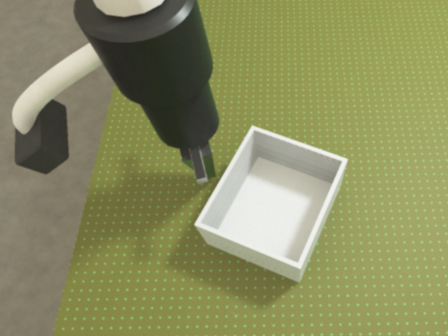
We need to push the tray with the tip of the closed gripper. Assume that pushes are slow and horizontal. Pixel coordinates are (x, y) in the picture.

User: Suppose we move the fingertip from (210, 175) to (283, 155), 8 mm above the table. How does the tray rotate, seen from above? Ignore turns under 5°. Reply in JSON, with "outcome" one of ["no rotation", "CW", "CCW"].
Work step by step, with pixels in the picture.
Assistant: In the picture, it goes mostly right.
The center of mass is at (275, 205). Projected to the push's height, it's at (276, 210).
The push's line passes above the center of mass.
Pushing right, above the center of mass, turns it clockwise.
Answer: {"outcome": "CW"}
